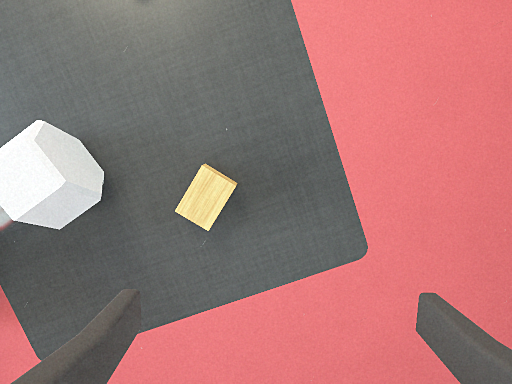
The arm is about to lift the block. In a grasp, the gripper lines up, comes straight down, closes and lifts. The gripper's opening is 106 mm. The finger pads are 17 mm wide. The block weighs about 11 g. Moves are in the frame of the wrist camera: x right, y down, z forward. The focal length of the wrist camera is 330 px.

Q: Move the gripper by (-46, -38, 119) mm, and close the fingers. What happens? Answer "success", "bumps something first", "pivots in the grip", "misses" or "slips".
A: success
